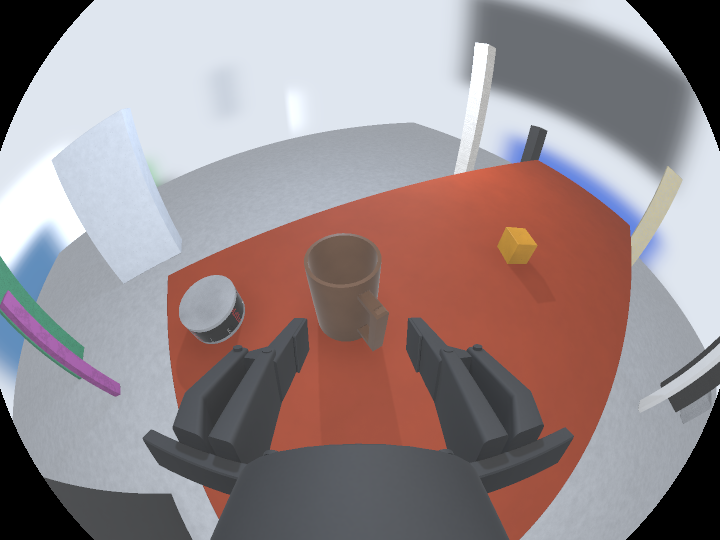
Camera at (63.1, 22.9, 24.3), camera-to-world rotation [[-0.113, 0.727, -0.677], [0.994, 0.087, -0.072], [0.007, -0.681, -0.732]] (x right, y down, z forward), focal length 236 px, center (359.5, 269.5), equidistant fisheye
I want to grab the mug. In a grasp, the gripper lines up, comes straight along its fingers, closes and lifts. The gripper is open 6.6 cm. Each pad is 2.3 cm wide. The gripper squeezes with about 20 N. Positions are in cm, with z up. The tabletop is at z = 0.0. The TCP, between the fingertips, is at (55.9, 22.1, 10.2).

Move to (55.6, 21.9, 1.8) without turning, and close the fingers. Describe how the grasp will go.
The fingers miss it, and close on air.

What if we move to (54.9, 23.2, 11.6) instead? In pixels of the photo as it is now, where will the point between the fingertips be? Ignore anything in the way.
(376, 313)

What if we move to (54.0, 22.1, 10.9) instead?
(360, 305)
